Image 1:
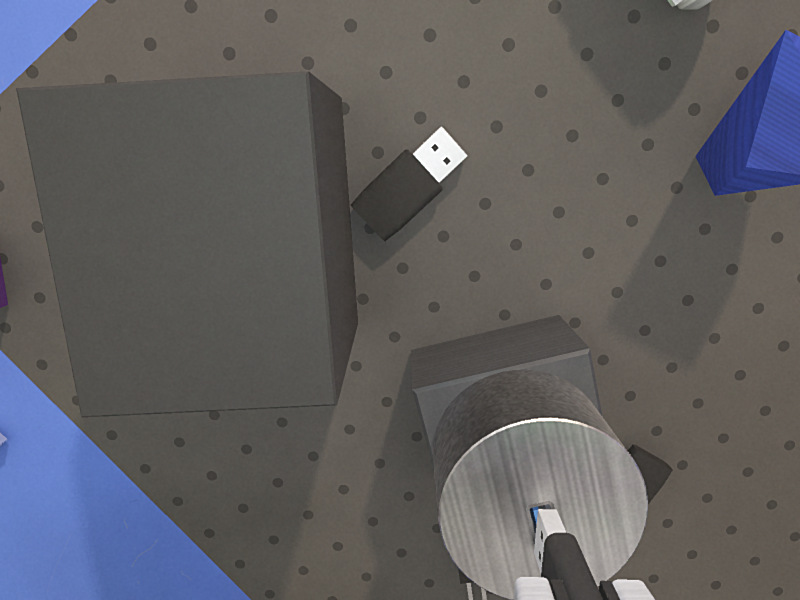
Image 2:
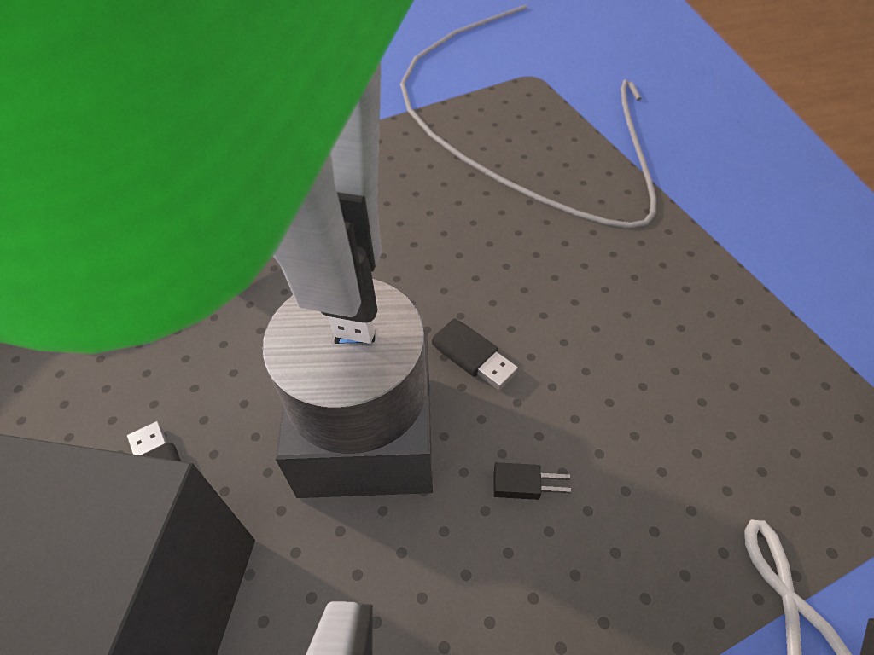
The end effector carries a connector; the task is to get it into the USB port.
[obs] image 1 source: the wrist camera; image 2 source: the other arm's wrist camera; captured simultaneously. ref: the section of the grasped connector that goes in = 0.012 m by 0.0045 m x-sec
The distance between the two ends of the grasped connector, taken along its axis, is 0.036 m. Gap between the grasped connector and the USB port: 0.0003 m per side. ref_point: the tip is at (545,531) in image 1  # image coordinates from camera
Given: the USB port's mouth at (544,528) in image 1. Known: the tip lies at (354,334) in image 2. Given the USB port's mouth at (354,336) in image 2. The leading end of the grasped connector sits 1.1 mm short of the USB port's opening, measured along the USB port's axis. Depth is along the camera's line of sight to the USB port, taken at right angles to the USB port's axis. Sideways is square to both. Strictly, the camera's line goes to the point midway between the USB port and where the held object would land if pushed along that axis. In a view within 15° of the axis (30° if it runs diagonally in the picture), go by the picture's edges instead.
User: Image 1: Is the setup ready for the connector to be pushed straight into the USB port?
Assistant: No. Twist the connector 16 deg counterclockwise, as seen from its tail end. Then push it straight in.
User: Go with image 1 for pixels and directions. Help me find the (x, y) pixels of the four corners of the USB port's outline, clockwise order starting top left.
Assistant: (529,508), (549,503), (559,548), (539,552)
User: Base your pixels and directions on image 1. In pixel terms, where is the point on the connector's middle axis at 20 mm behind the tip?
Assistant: (567,590)
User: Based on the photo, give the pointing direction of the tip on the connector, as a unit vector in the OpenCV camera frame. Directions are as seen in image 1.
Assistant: [0.01, -0.24, 0.97]
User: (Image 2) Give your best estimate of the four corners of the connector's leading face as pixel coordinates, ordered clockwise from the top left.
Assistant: (338,325), (375,332), (370,344), (333,337)
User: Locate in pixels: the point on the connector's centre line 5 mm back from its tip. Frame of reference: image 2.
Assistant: (352,325)
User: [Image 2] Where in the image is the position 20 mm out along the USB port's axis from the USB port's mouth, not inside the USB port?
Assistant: (345,295)
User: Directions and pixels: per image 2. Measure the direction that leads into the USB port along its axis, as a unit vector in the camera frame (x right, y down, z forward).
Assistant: [0.02, 0.59, 0.80]
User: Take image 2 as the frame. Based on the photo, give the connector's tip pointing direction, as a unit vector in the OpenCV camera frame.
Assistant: [0.02, 0.59, 0.80]
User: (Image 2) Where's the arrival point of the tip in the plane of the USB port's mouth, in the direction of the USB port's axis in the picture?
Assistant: (354,336)
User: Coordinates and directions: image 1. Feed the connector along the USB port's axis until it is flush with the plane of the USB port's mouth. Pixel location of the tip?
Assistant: (544,528)
